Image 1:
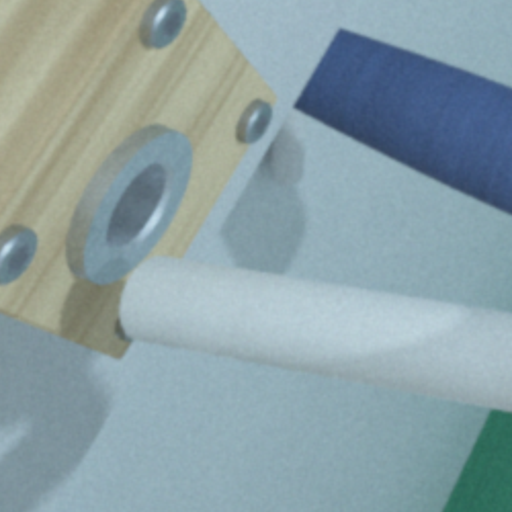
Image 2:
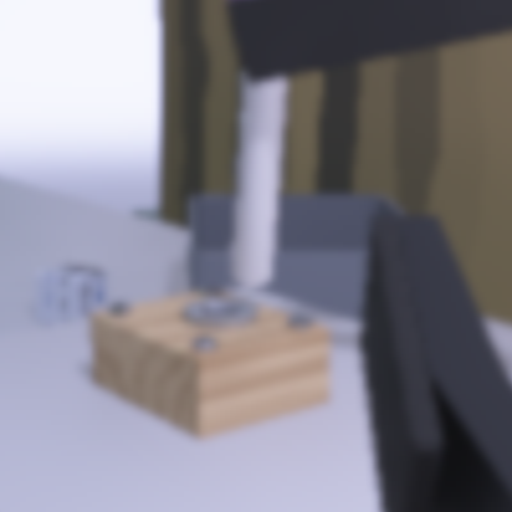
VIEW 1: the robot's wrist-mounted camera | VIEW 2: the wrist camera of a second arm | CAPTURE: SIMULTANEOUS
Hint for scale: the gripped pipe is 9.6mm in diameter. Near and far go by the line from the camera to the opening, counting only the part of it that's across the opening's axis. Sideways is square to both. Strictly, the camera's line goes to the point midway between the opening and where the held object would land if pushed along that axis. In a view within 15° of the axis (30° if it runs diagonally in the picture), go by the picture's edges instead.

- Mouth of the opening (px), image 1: (141, 207)
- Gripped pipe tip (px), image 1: (151, 298)
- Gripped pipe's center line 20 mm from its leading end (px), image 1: (299, 324)
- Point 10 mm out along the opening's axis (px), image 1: (215, 240)
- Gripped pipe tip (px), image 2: (251, 275)
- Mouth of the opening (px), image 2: (221, 308)
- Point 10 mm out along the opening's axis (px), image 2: (220, 269)
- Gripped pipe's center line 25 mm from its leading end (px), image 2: (257, 189)
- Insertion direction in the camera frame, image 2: [0.01, 0.98, 0.18]
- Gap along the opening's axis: 7.5 mm
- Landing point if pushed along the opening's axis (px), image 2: (251, 304)
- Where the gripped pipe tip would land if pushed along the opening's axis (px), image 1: (94, 272)
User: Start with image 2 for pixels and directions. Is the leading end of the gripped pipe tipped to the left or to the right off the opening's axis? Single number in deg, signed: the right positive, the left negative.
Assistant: -3
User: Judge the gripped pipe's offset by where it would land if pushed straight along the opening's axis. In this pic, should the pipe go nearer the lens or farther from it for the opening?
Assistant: Nearer
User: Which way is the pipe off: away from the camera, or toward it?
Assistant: away
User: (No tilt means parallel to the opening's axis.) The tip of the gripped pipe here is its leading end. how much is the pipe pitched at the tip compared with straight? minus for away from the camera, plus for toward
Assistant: -21°
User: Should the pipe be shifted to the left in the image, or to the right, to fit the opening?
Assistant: It should be shifted to the left.
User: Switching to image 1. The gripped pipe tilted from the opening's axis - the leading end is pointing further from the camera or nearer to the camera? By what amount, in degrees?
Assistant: 18 degrees further
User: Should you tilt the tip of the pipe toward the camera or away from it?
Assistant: toward
